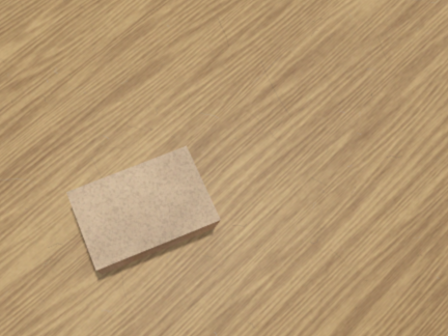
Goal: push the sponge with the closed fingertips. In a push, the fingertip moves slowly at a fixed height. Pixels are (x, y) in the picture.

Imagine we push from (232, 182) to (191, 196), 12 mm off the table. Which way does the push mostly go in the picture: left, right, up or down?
left

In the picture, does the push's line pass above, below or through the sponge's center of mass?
Through it

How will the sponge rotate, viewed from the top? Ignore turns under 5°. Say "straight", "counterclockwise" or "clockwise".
straight
